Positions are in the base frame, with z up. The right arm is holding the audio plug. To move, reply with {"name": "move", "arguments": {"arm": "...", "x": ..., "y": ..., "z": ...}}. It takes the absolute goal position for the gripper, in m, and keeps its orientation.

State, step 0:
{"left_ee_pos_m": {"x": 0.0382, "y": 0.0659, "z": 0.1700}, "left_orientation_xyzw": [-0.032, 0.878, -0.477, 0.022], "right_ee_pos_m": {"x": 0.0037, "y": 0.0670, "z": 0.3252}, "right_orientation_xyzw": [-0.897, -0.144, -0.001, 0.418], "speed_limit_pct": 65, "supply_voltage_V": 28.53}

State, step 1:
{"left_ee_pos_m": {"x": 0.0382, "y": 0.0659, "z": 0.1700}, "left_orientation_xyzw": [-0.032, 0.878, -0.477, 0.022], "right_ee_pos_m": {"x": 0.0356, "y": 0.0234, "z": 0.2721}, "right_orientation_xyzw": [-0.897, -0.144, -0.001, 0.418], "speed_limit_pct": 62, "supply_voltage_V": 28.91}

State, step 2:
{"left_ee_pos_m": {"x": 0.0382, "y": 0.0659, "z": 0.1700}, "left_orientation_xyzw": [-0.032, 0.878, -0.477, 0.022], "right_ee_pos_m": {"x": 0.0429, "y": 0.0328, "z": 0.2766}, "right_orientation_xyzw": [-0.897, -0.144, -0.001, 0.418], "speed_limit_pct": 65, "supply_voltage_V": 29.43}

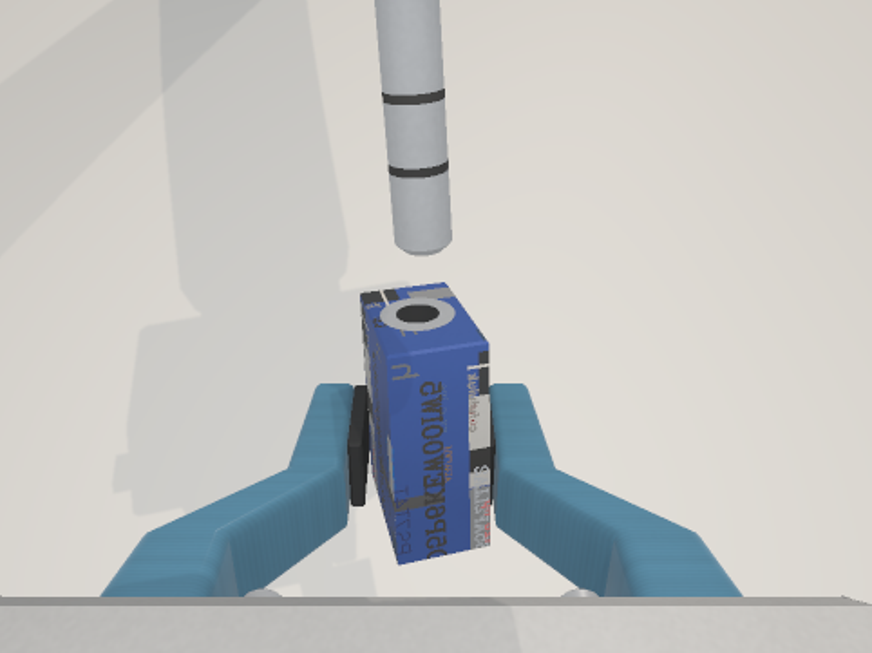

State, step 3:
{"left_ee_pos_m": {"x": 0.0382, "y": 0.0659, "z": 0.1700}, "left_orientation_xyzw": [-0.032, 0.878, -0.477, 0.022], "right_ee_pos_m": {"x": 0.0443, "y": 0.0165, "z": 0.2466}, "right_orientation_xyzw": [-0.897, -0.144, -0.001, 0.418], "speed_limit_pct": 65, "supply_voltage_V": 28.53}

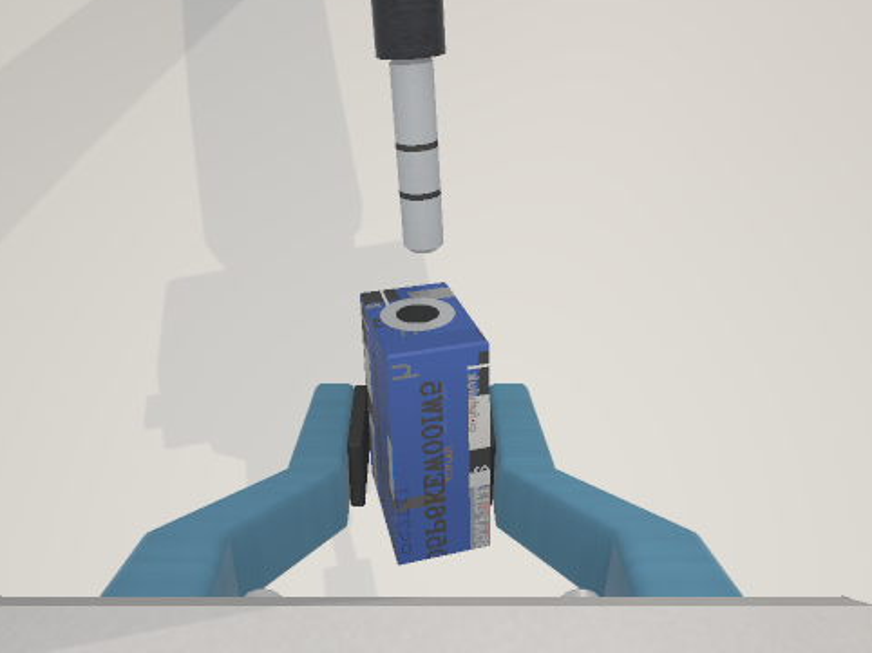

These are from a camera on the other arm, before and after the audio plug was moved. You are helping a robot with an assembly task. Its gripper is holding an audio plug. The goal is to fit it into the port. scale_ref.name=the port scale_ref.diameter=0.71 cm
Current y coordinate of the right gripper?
0.0165 m
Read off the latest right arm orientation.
[-0.897, -0.144, -0.001, 0.418]
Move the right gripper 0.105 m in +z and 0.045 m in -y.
{"name": "move", "arguments": {"arm": "right", "x": 0.0443, "y": -0.0285, "z": 0.3516}}
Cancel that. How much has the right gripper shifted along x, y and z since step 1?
{"x": 0.0087, "y": -0.0069, "z": -0.0255}
